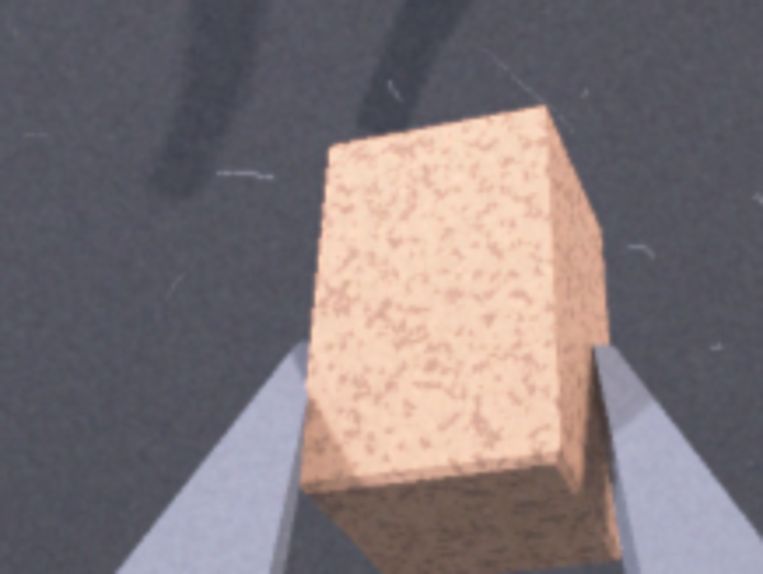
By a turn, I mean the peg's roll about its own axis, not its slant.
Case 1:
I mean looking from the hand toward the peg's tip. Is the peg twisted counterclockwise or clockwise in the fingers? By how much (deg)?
counterclockwise, 19°
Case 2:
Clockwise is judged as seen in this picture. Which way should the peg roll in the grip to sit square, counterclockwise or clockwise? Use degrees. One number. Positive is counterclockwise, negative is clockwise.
-19
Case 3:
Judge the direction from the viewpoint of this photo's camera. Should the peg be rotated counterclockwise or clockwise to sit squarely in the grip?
clockwise
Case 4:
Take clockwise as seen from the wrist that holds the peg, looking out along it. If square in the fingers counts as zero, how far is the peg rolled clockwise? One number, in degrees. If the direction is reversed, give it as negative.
-19
